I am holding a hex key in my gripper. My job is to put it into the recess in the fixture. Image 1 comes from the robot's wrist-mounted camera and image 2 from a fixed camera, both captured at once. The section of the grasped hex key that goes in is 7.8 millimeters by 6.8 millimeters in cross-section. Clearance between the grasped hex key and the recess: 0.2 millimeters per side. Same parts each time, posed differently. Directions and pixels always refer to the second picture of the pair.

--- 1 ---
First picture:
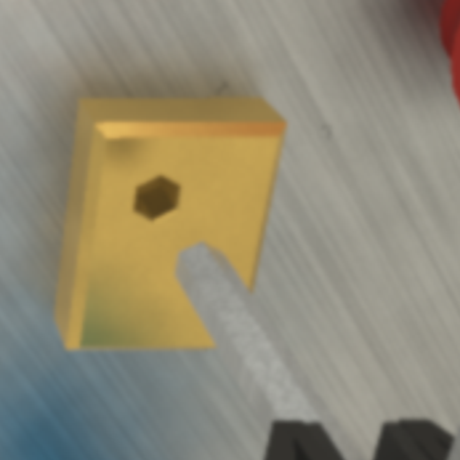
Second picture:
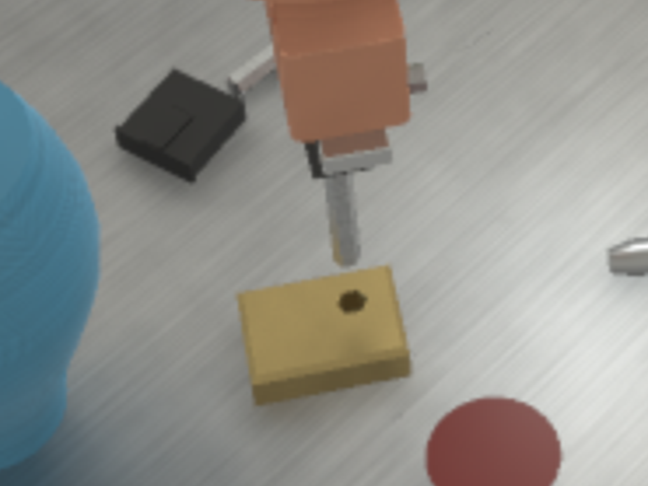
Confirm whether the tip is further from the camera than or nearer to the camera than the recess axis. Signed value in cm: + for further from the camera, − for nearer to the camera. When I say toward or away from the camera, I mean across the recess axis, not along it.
0.0

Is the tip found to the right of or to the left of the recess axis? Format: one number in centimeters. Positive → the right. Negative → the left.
0.0

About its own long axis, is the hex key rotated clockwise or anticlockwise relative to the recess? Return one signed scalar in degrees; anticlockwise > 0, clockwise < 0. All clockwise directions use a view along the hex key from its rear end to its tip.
0

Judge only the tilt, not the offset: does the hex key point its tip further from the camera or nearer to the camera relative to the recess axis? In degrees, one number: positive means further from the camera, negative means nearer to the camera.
0
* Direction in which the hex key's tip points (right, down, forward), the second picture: [-0.01, 0.71, 0.71]

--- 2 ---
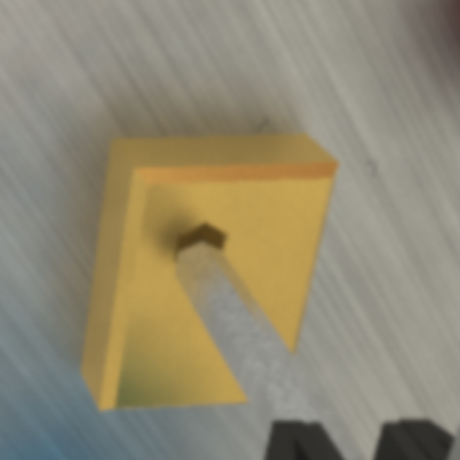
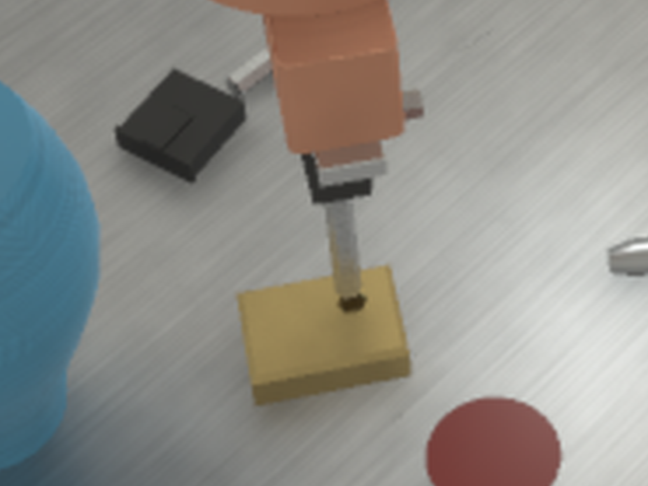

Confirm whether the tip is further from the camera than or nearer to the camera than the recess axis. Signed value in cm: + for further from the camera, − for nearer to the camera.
0.2

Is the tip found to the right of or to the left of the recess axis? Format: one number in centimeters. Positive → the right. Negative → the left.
-0.1

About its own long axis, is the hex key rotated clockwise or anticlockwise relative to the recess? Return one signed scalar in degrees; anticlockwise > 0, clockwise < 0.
0

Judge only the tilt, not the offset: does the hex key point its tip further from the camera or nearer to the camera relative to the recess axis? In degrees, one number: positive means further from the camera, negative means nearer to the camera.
-3
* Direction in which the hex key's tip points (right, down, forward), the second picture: [0.01, 0.74, 0.67]

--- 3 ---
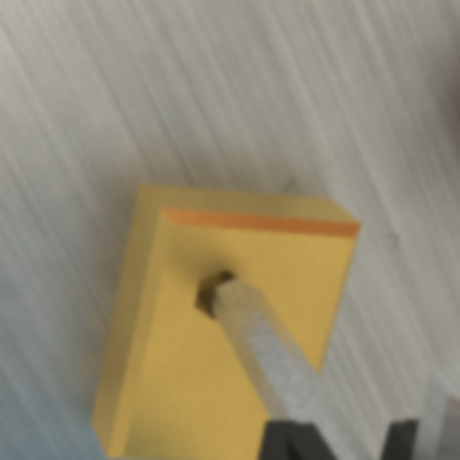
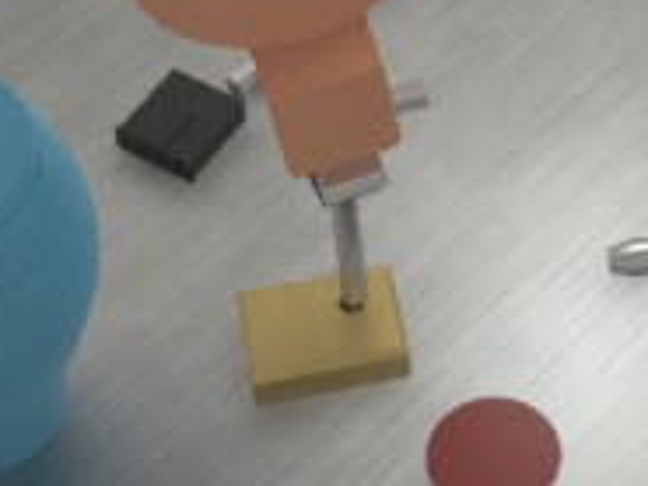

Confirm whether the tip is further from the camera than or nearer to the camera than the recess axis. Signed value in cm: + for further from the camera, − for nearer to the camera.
-0.1

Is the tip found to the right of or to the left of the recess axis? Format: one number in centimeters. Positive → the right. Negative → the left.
0.1

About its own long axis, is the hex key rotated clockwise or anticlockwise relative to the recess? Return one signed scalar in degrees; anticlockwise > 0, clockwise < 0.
5

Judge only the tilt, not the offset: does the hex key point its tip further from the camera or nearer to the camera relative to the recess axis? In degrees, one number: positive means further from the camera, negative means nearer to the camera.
-7
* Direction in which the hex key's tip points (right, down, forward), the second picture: [0.01, 0.79, 0.61]
